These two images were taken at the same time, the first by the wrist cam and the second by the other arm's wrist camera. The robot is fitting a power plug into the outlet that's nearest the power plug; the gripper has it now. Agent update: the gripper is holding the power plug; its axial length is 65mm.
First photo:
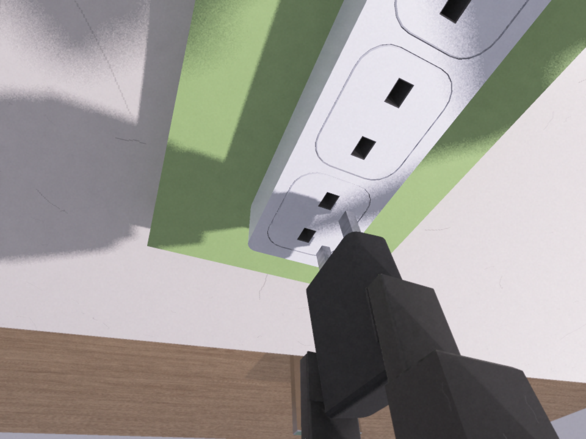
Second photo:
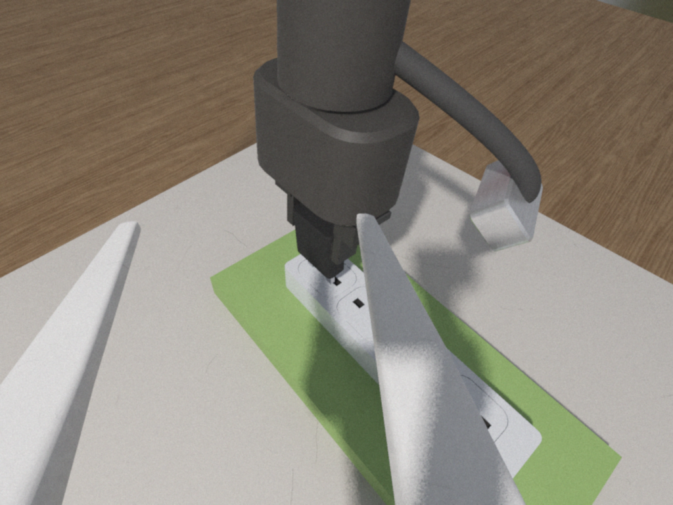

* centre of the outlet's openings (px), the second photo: [327, 273]
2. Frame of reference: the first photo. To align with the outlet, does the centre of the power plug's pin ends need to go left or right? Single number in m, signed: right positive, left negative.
-0.0060
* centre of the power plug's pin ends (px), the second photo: [320, 272]
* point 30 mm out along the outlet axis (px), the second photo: [328, 249]
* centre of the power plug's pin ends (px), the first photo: [333, 233]
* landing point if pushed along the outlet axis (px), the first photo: [331, 223]
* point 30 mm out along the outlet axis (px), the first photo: [325, 272]
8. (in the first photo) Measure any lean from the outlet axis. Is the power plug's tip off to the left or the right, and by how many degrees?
The left, 3°
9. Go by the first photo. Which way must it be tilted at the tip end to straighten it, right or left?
right
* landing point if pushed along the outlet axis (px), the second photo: [320, 277]
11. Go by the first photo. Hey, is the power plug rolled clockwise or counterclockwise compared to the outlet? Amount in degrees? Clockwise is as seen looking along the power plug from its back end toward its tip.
1° counterclockwise
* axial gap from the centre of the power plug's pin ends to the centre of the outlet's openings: 0.0068 m
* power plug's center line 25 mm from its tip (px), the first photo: [346, 281]
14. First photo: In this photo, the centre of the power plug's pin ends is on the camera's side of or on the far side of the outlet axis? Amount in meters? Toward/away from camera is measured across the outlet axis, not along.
0.0040 m to the far side
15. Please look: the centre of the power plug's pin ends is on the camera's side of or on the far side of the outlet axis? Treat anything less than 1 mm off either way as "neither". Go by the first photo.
far side
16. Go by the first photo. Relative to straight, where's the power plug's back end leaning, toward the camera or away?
It's leaning away from the camera.
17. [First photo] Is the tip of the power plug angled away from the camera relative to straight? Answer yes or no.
no
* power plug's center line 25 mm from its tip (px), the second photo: [320, 253]
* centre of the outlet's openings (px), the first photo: [317, 219]
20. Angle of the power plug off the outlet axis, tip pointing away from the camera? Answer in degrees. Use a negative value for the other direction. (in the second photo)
3
